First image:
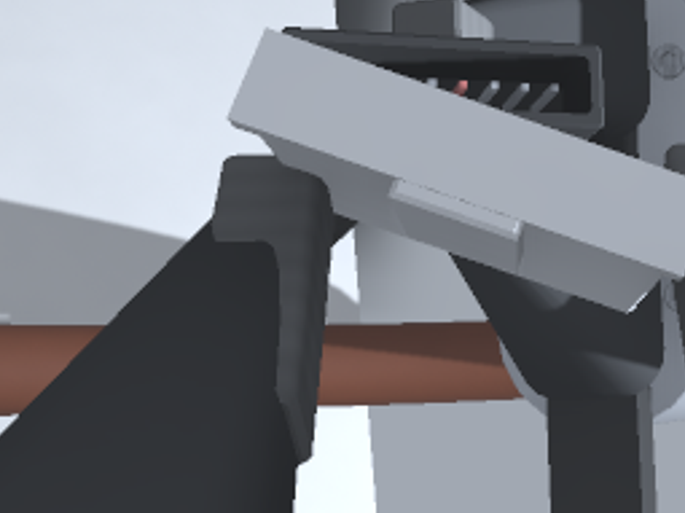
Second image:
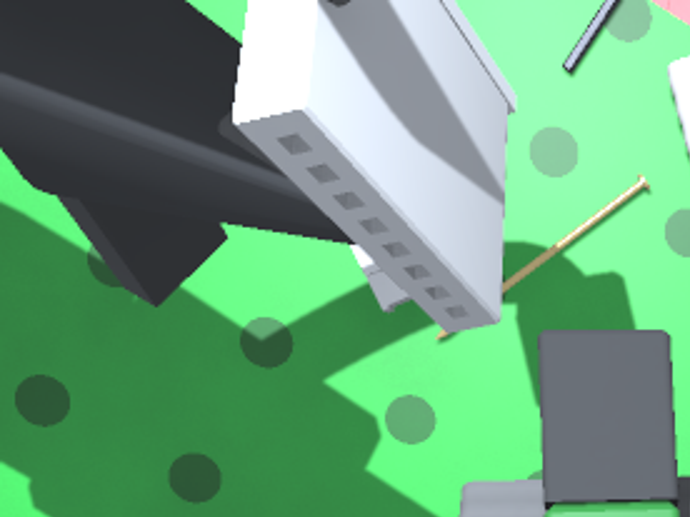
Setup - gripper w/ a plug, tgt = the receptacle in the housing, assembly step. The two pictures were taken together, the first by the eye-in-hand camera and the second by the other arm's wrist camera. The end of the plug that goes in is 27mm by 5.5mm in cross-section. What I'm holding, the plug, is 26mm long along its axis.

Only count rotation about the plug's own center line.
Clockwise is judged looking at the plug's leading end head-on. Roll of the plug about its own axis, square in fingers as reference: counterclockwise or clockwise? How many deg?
counterclockwise, 21.8 degrees

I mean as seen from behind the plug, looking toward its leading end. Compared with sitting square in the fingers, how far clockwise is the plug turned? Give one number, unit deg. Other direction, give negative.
+21.8
